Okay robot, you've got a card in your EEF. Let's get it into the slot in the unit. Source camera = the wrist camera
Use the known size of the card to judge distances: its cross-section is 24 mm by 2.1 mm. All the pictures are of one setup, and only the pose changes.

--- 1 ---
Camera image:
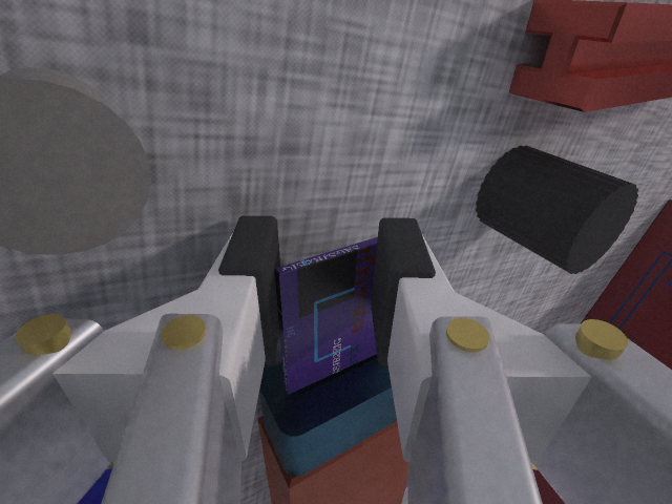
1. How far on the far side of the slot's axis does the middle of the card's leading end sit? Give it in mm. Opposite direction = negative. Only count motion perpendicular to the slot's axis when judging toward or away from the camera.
-2
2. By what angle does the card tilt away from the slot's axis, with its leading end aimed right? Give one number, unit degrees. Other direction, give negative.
0
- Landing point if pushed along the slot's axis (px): (335, 371)

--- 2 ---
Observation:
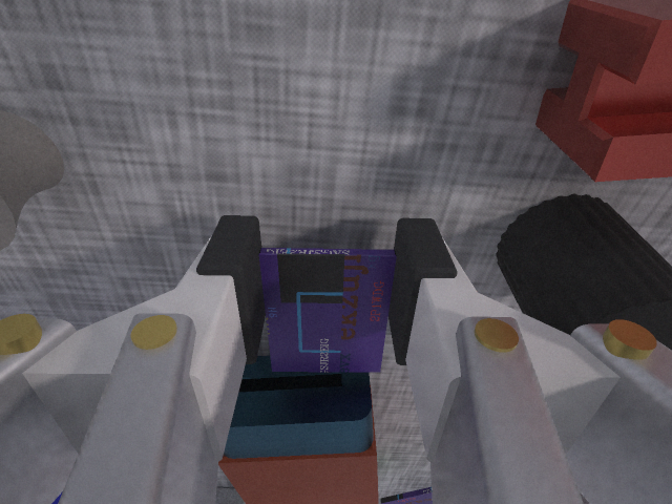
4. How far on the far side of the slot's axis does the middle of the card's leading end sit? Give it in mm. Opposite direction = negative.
-3
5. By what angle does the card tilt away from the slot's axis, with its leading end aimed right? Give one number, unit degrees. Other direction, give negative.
-7
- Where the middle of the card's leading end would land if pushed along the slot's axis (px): (328, 380)

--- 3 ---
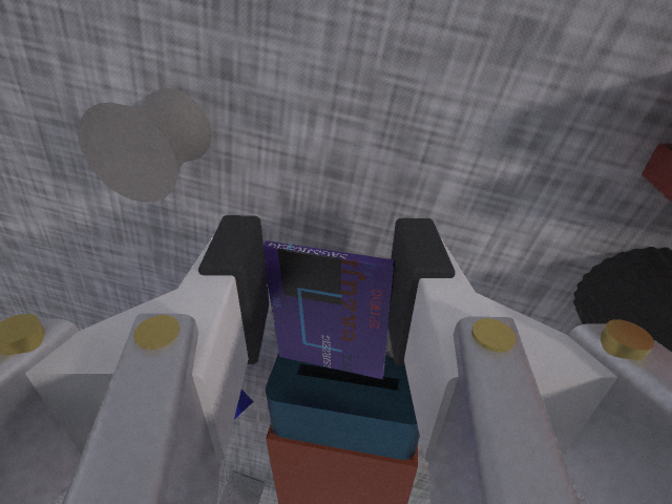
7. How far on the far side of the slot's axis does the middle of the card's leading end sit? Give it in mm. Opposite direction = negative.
-4
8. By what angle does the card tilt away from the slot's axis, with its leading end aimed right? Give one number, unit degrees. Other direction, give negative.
1
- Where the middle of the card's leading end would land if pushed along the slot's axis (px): (330, 388)

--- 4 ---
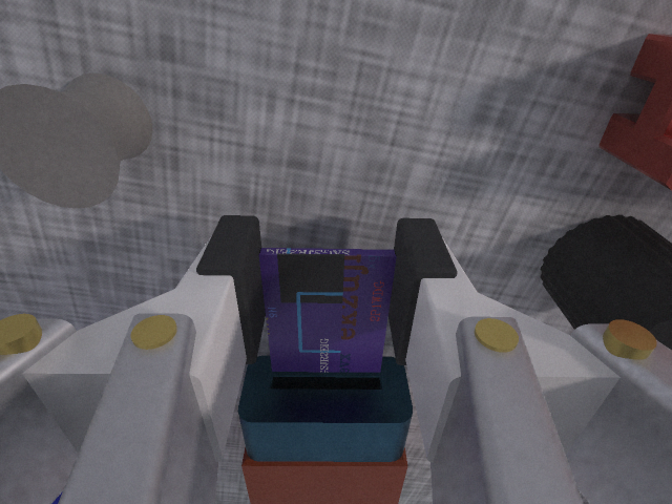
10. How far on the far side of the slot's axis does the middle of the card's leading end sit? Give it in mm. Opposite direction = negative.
0
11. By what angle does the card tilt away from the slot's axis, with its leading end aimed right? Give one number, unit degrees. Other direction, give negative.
0
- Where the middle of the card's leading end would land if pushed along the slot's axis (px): (326, 382)

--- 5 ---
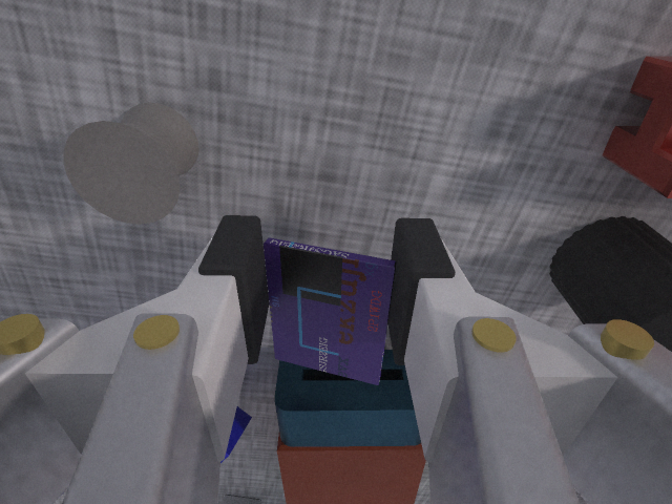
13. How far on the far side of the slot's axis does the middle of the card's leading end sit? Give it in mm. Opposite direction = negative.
-6
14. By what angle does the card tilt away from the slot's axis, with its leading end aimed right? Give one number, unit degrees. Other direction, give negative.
-1
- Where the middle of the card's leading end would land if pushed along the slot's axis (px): (327, 395)

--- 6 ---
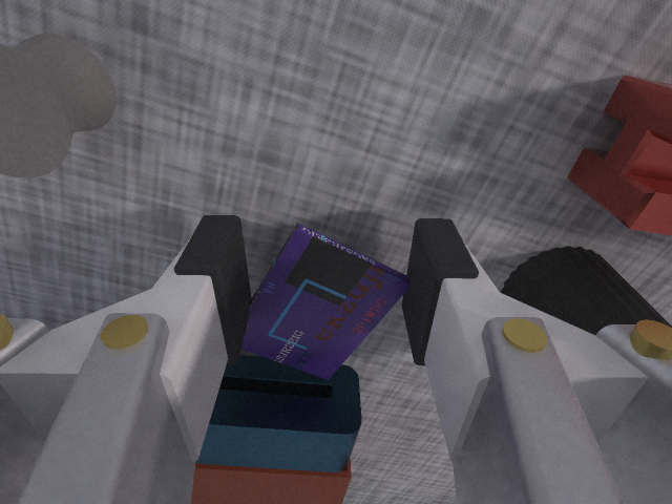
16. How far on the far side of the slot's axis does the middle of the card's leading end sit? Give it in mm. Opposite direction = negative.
2
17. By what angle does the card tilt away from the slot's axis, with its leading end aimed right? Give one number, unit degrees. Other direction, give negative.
-21
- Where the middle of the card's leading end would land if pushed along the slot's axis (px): (277, 379)

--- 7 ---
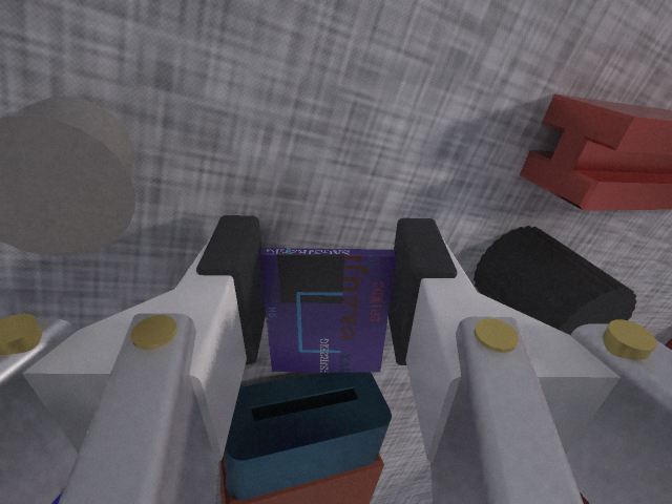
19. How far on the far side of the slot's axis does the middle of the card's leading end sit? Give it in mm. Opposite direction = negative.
2
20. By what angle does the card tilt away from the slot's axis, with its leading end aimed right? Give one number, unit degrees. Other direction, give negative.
7
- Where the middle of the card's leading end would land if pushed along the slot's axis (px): (320, 399)

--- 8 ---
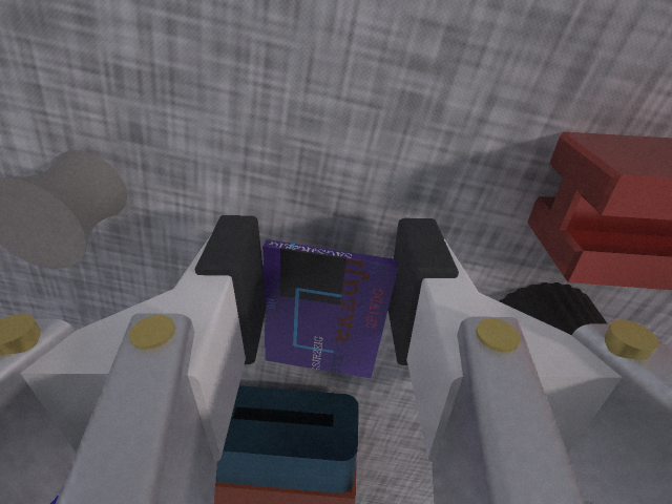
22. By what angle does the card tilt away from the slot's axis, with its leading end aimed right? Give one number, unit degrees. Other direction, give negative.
-4
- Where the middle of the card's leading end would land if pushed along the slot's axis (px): (318, 414)
